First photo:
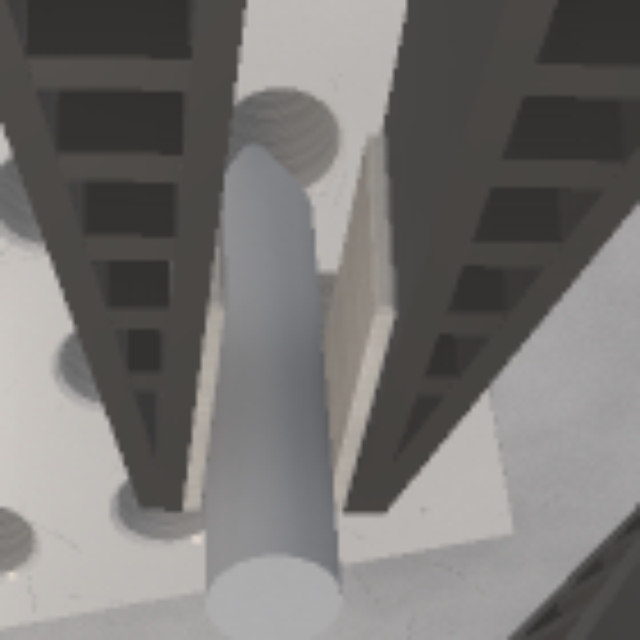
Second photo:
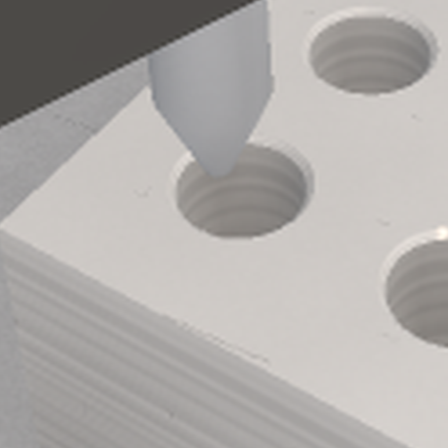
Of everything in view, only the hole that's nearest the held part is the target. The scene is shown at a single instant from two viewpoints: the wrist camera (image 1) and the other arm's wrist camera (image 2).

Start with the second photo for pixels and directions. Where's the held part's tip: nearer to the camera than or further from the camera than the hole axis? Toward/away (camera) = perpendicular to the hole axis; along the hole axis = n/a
nearer
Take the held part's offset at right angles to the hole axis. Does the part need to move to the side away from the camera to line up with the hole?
Yes
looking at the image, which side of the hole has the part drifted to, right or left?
left
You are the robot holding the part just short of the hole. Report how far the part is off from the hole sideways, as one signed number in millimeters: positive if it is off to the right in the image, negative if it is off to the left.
-1.9 mm
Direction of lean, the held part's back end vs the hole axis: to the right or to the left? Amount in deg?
0 degrees
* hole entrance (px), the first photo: (277, 148)
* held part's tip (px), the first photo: (253, 156)
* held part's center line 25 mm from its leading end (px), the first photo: (260, 324)
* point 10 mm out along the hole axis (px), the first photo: (281, 209)
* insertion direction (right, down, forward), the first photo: [0.01, -0.79, 0.61]
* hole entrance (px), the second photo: (240, 184)
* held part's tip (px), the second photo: (218, 166)
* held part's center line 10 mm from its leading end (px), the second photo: (211, 86)
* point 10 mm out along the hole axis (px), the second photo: (234, 108)
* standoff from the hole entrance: 0.0076 m
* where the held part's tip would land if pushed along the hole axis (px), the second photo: (223, 223)
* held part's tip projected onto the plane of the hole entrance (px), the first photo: (250, 109)
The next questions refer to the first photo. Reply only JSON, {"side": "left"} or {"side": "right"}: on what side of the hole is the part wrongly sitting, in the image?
{"side": "left"}
